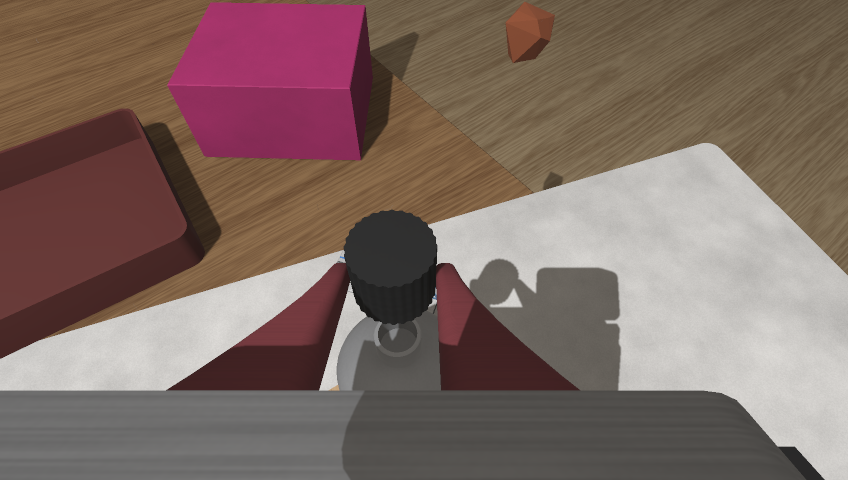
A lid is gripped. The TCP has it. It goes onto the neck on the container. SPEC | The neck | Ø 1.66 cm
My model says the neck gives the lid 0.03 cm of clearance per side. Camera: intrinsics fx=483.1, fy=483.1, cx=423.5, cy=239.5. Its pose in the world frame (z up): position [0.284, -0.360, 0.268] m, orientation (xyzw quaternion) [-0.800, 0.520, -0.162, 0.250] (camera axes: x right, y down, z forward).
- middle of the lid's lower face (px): (394, 287)
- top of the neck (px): (397, 333)
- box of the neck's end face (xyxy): [373, 312, 421, 356]
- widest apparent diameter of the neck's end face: 48 px
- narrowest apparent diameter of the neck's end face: 44 px
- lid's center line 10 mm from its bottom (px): (392, 266)
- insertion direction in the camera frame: [0.00, 0.57, 0.82]
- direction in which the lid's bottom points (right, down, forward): [0.00, 0.57, 0.82]
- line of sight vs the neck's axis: 24°
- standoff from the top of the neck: 4.7 cm
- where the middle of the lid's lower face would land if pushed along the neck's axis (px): (401, 356)
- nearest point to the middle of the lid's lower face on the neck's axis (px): (389, 260)

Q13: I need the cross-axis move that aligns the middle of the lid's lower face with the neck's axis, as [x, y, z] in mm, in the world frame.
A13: [6.7, 4.8, 0.0]

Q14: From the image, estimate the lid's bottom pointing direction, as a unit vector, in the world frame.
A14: [0.00, 0.00, -1.00]

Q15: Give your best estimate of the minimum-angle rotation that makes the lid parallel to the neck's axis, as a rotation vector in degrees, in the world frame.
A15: [0, 0, 0]

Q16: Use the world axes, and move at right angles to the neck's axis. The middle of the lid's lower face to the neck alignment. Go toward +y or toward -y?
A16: +y

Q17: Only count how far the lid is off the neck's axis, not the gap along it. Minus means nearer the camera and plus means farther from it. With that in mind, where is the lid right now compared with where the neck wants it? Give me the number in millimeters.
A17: -8 mm

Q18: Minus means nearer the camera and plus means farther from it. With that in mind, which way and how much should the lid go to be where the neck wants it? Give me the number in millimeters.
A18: +8 mm
